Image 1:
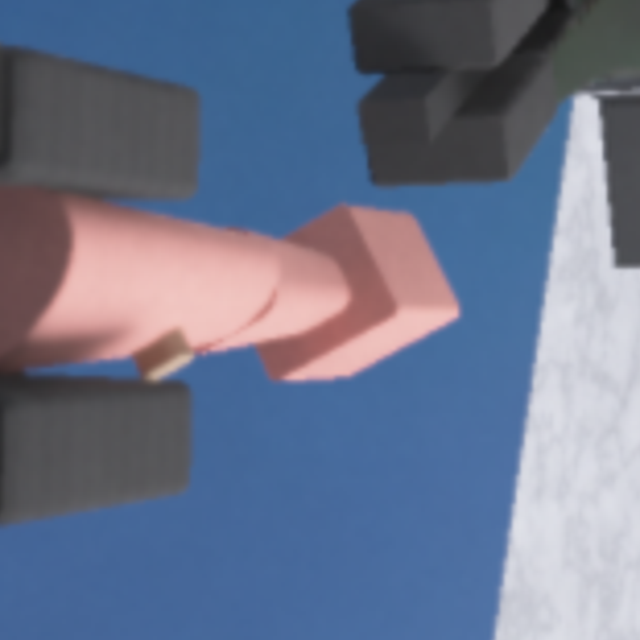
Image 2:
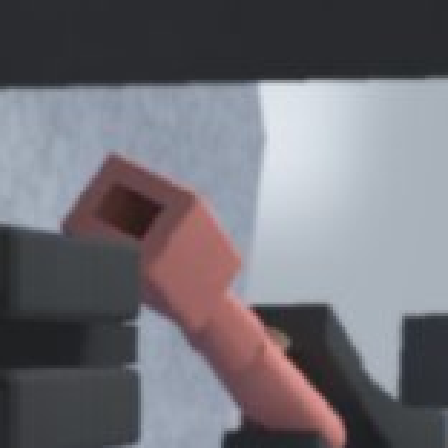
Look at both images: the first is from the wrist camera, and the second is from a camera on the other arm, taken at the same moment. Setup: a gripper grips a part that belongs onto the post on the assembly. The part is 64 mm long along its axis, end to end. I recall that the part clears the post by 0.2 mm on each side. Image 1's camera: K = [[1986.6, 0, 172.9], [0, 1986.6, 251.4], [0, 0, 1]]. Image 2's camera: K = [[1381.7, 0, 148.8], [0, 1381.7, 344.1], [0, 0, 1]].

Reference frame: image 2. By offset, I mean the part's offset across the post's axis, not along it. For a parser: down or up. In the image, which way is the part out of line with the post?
up
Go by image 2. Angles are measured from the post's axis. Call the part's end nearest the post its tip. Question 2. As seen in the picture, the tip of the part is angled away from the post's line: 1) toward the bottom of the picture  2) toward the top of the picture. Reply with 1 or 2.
2
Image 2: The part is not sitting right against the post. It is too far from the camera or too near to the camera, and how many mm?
Too far from the camera, by 2.7 mm.
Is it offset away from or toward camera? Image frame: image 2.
Away
